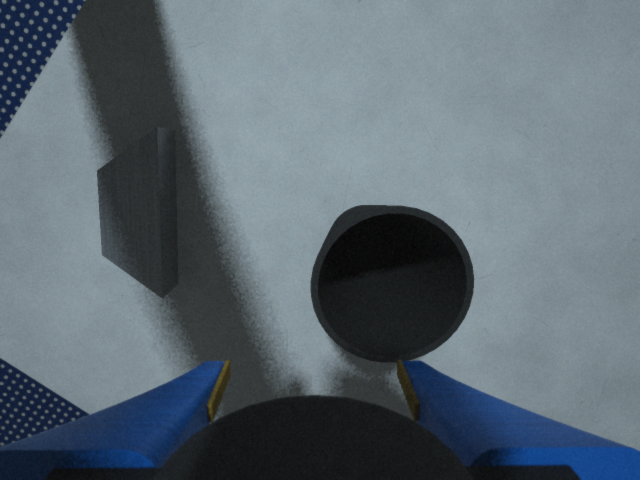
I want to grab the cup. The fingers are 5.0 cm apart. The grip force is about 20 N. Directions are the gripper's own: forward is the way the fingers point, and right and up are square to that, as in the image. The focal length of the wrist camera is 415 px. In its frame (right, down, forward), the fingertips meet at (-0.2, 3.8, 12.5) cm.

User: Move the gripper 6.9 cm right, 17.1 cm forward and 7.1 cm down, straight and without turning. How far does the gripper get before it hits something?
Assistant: About 8.4 cm

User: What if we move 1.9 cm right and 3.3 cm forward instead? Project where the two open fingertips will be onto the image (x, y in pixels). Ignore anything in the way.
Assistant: (297, 324) and (429, 323)

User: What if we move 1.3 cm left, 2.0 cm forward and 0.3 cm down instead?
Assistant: (203, 348) and (346, 347)

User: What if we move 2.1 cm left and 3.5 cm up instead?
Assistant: (150, 253) and (327, 253)
